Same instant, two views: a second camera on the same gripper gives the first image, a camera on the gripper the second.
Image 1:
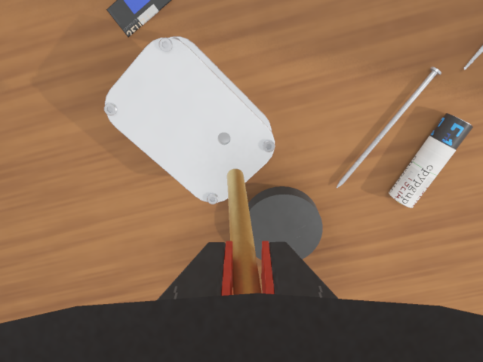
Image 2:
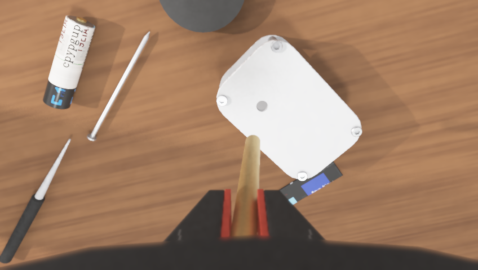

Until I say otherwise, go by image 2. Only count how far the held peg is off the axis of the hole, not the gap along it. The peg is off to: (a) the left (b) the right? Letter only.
a
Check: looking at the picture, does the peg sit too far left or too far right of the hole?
Too far left
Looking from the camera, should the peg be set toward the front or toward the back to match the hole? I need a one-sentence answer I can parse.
It should be set toward the back.
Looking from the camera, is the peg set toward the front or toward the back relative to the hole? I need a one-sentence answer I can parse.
It is set toward the front.
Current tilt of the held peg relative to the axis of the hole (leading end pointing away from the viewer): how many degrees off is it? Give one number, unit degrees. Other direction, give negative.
4
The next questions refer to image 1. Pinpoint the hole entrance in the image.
(224, 138)
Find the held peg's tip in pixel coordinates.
(235, 175)
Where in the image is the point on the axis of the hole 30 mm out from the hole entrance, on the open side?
(220, 160)
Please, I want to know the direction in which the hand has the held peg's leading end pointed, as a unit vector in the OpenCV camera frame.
[-0.06, -0.44, 0.90]
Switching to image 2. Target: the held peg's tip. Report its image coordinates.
(253, 141)
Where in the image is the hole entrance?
(262, 106)
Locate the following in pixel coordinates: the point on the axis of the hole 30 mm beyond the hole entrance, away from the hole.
(266, 127)
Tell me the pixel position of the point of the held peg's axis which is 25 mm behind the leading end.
(250, 167)
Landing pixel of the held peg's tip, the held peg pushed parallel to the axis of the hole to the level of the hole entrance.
(250, 105)
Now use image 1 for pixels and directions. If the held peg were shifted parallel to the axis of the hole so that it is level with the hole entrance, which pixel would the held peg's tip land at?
(237, 138)
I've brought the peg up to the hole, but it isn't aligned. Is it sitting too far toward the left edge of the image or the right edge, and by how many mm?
The right edge, 6.1 mm
